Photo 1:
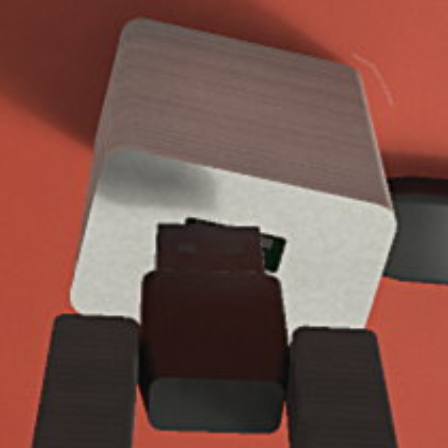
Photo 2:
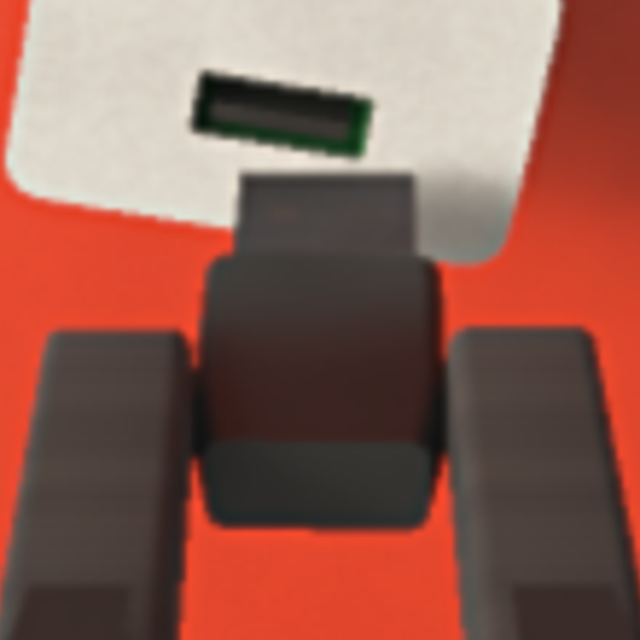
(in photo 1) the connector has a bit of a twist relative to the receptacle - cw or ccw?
ccw
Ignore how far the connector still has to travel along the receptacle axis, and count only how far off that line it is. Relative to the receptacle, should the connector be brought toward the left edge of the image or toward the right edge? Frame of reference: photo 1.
It should be brought toward the right edge.
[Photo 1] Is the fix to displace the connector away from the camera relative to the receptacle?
Yes
